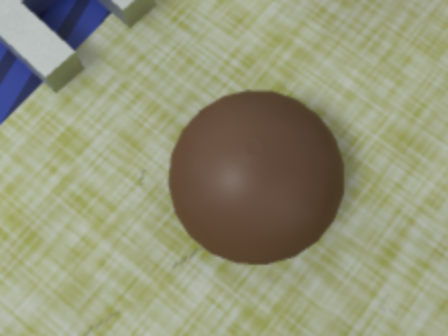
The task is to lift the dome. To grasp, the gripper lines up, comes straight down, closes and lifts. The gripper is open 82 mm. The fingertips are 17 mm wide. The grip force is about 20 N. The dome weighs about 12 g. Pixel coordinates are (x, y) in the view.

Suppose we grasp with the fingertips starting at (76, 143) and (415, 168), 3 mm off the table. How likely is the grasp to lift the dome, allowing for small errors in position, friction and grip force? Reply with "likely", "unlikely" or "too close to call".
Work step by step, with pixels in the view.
Way in: clear.
The fingers overlap it by 18 mm from their tips.
Width at the pads: 41 mm
Once gripped, the pads press on it about 15° from head-on.
Weight: about 12 g
Center of mass: (255, 167), 4 mm horizontally from the middle of where it's gripped
The pads can hold that.
Answer: likely
